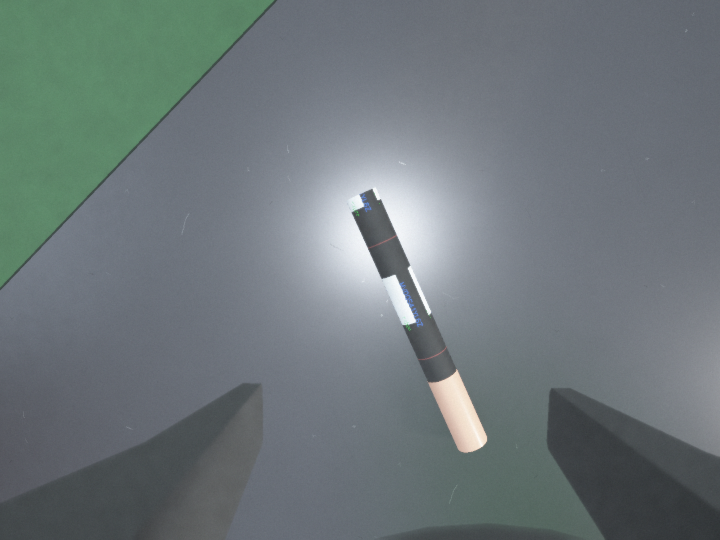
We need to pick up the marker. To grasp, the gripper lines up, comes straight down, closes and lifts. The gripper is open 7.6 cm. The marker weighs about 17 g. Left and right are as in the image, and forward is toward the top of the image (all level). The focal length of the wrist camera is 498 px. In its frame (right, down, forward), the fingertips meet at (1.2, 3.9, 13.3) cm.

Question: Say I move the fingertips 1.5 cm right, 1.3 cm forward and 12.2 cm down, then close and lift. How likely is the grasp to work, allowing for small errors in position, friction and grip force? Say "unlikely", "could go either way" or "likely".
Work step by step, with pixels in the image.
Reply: Open fingertips: (342, 292) and (492, 294)
Their height above the table: 0.5 cm
Way in: clear.
The fingers overlap it by 1.1 cm from their tips.
Width at the pads: 2.2 cm
Once gripped, the pads press on it head-on.
Weight: about 17 g
Center of mass: (418, 322), 1.6 cm horizontally from the middle of where it's gripped
The pads can hold that.
Answer: likely

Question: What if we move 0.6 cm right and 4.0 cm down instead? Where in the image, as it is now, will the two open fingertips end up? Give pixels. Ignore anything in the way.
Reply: (304, 366) and (524, 369)
